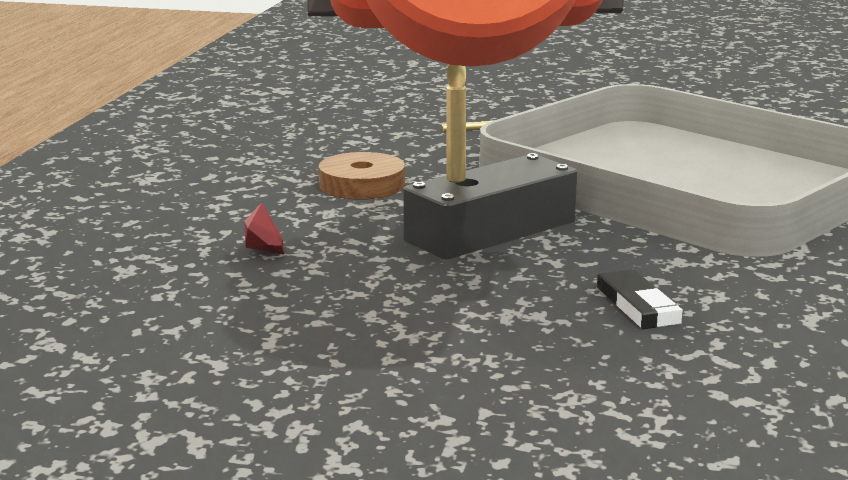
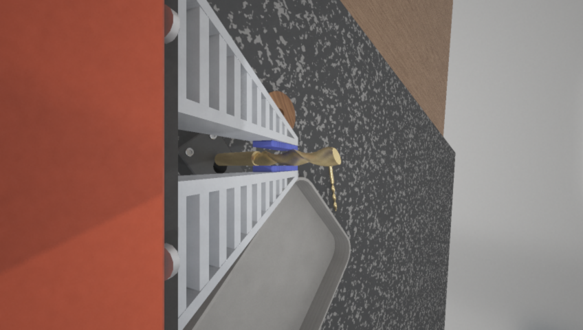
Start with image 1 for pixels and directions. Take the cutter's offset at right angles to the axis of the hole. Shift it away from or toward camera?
Away
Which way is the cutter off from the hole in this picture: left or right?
left
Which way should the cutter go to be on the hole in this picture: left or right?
right
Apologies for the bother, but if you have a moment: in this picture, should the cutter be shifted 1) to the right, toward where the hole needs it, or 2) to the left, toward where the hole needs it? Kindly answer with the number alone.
1
